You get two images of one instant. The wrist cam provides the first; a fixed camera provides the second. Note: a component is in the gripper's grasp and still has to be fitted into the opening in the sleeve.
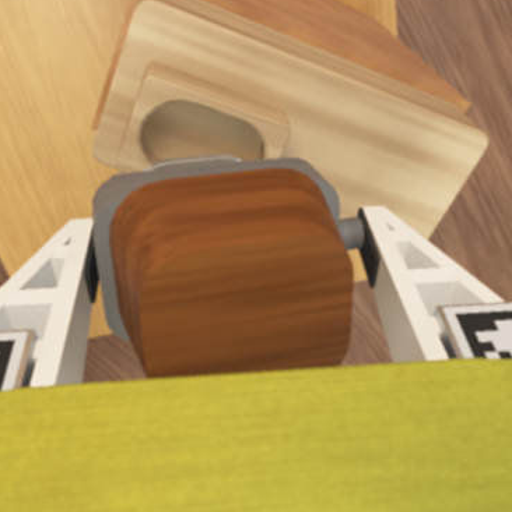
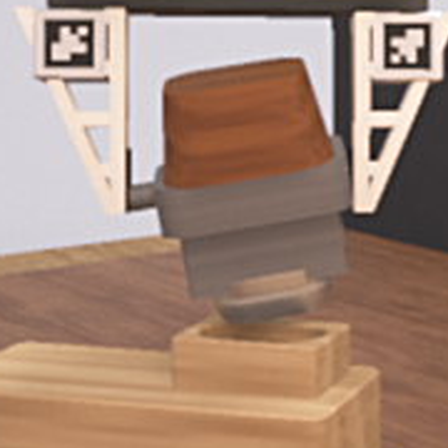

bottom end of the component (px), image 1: (192, 187)
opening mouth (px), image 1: (203, 149)
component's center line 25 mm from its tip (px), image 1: (211, 230)
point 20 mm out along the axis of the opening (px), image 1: (205, 187)
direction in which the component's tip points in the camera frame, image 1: [-0.26, -0.41, 0.87]
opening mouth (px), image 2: (262, 330)
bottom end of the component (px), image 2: (275, 308)
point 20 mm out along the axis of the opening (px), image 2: (261, 251)
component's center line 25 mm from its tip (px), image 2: (258, 215)
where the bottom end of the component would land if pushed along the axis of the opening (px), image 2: (275, 321)
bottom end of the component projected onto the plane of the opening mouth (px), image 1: (192, 181)

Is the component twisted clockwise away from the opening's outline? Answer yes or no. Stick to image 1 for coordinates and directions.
No

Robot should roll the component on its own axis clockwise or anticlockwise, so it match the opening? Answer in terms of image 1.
clockwise

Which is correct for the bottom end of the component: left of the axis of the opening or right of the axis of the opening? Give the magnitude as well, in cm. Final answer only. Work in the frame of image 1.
0.31 cm left

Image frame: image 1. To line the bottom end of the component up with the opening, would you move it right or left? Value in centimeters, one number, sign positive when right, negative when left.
0.31

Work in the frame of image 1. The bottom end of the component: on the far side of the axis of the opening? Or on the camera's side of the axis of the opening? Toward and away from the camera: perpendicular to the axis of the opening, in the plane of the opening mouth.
far side

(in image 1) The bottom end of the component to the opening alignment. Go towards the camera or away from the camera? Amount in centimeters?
0.89 cm towards

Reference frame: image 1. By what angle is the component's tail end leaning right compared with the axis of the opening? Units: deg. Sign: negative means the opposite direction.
9

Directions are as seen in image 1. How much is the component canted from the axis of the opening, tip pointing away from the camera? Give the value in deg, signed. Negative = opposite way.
6
